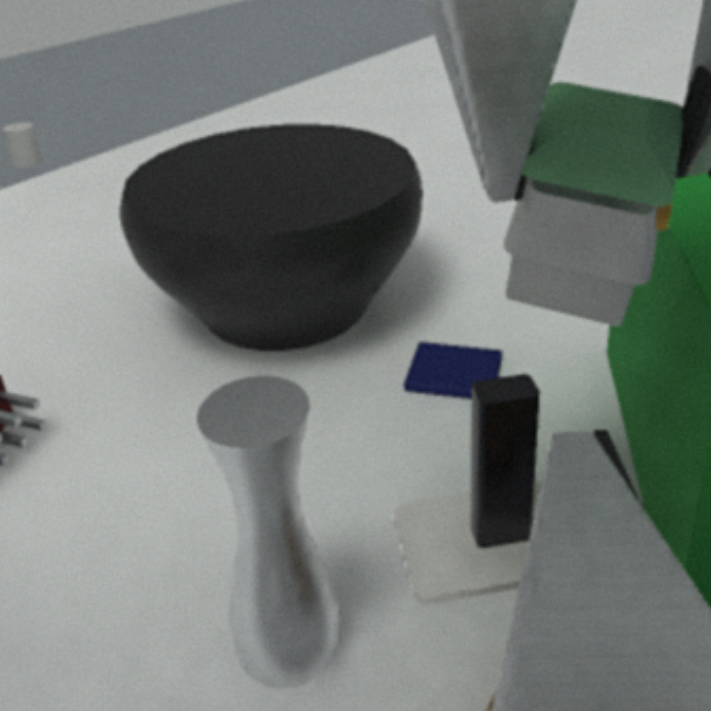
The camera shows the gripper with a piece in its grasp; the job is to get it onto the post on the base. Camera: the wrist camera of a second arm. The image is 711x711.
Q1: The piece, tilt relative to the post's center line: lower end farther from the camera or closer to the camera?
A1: Farther
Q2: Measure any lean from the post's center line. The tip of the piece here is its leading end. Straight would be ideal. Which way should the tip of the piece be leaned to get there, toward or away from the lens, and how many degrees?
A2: Toward the lens, 17°
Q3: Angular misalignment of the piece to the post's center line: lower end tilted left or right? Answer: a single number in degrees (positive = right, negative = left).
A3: -6
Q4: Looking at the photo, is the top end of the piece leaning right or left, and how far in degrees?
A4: Right, 6°
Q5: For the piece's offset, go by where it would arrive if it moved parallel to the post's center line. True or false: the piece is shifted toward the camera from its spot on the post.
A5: False
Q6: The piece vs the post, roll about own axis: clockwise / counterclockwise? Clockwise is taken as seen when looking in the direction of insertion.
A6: Clockwise
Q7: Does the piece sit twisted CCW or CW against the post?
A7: It sits twisted 30° CW.
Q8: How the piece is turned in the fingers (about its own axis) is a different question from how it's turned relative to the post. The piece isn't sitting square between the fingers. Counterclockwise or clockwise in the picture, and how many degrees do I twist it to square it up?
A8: Counterclockwise, 30°
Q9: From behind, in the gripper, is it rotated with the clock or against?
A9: with
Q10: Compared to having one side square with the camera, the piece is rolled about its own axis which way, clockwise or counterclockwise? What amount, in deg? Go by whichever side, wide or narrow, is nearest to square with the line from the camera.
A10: 1 degree counterclockwise
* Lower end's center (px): (569, 282)
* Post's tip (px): (505, 388)
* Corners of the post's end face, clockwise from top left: (469, 381), (529, 372), (542, 395), (480, 404)
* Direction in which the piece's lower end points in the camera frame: [0.01, 0.69, 0.72]
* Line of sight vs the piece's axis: 44 degrees
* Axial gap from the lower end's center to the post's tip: 25 mm
